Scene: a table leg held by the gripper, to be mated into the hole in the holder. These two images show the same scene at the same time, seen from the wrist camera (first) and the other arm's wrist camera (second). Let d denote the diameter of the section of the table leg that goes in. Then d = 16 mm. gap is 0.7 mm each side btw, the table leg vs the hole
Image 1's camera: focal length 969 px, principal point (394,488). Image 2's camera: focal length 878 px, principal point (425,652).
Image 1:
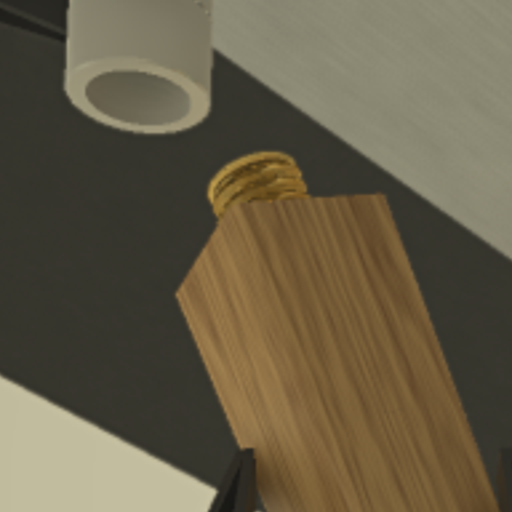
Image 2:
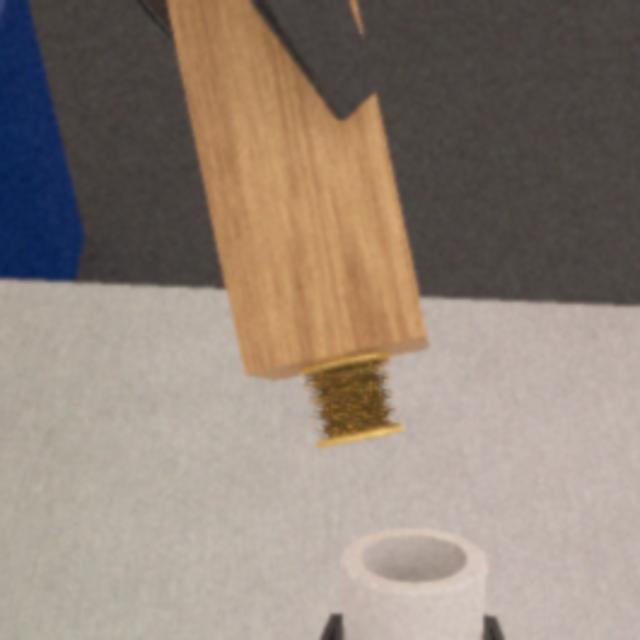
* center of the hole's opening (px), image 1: (139,99)
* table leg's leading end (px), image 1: (251,178)
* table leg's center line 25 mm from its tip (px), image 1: (304,311)
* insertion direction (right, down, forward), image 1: [0.00, -0.99, 0.14]
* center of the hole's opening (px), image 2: (414,557)
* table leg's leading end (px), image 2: (360,440)
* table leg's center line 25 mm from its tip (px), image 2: (328,284)
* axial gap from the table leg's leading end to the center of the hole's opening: 13.7 mm
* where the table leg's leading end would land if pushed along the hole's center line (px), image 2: (362,515)
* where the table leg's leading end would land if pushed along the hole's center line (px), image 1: (252,101)
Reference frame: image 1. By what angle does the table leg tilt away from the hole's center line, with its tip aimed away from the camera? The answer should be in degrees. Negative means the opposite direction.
6.2
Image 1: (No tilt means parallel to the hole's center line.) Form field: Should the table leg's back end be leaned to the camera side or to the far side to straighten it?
The back end should be leaned 6.2° to the far side.
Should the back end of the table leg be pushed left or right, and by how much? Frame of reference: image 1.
Left, 20.3°
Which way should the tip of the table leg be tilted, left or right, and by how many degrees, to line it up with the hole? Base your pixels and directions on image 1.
Right, 20.3 degrees
